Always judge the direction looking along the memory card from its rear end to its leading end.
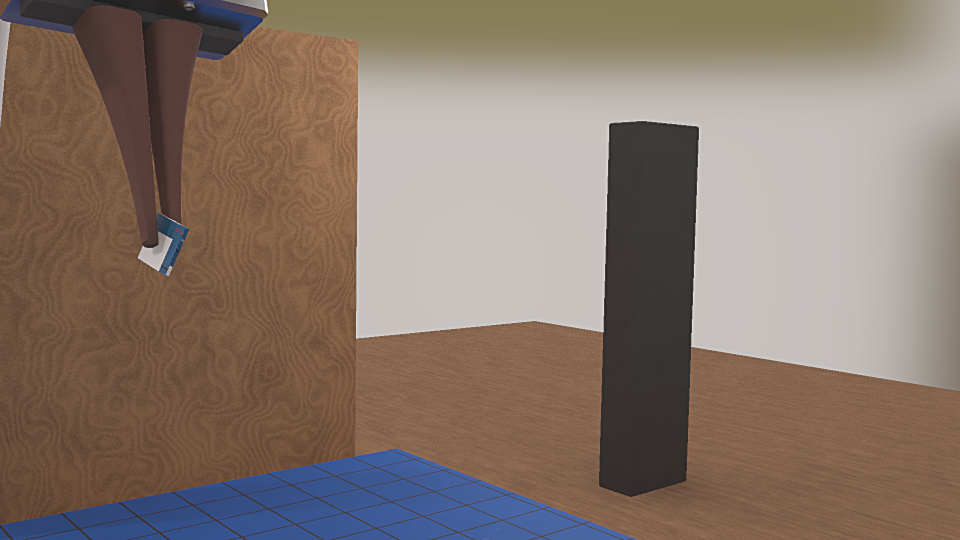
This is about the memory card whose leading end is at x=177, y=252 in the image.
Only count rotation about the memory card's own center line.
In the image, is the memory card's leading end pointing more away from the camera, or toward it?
toward
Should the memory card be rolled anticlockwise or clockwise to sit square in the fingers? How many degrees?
clockwise, 17 degrees
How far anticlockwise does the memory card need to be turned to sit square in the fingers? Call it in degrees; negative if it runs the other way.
-17
